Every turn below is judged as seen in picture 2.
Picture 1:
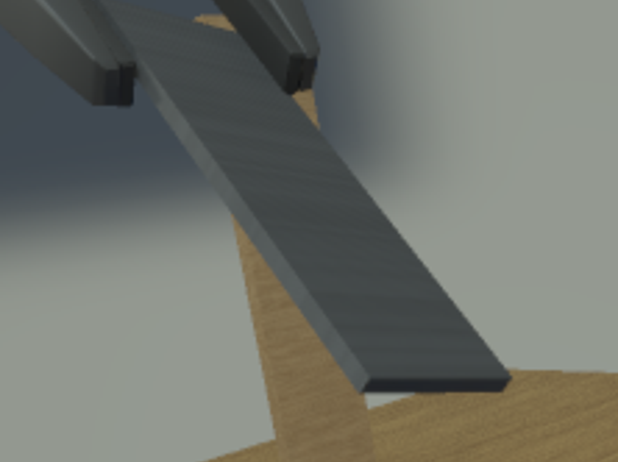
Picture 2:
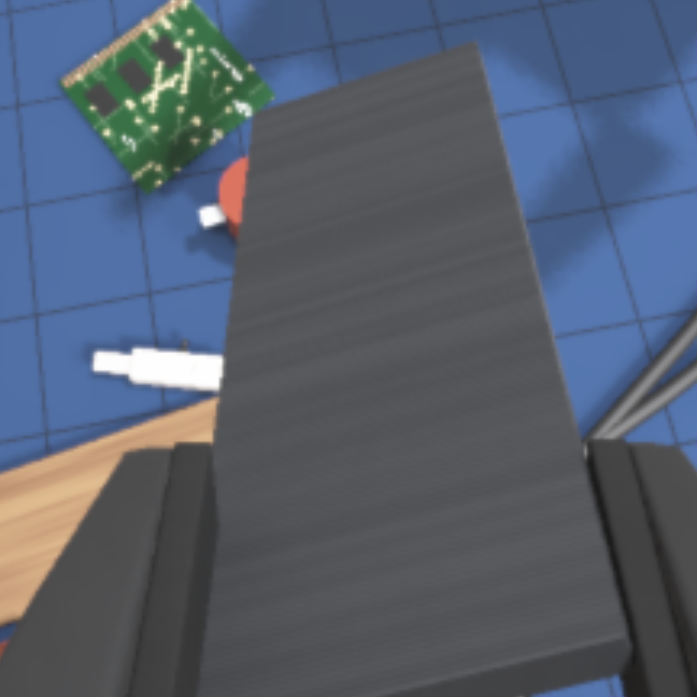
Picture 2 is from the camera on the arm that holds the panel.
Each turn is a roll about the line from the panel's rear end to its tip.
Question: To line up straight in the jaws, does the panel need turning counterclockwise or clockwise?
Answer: Clockwise
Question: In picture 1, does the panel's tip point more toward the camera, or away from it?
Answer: Toward
